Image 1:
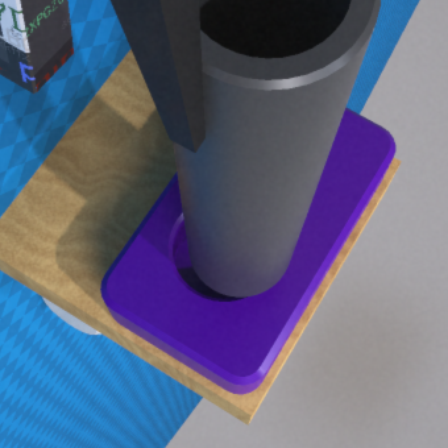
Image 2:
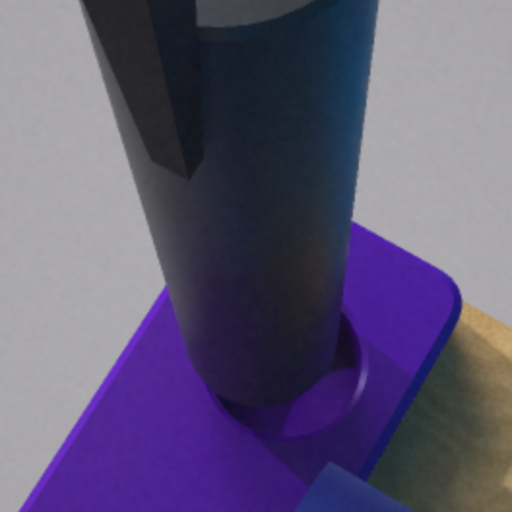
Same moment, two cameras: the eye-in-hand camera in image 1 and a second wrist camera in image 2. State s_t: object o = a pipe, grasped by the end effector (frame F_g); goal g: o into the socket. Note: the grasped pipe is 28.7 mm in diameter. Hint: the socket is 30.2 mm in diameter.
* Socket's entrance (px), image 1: x=224, y=247
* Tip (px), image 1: x=240, y=246
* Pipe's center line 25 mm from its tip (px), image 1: x=242, y=219
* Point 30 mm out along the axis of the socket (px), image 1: x=225, y=209
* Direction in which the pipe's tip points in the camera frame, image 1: [-0.03, 0.29, 0.96]
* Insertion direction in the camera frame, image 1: [-0.03, 0.34, 0.94]
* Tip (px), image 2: x=261, y=331
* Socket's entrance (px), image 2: x=284, y=359
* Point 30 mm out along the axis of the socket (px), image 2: x=283, y=320
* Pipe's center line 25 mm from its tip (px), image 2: x=257, y=287
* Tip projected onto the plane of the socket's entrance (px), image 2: x=262, y=344
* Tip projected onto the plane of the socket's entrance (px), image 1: x=239, y=257

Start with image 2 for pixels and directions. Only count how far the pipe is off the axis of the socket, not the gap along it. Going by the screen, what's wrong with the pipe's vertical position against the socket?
It's high

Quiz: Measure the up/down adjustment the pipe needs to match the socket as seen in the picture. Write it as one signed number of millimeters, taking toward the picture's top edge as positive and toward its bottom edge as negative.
-3.0 mm

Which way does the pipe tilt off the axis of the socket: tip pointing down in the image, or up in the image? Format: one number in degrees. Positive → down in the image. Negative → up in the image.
3

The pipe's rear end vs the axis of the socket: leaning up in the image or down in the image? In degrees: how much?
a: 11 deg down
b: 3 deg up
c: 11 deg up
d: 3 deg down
b
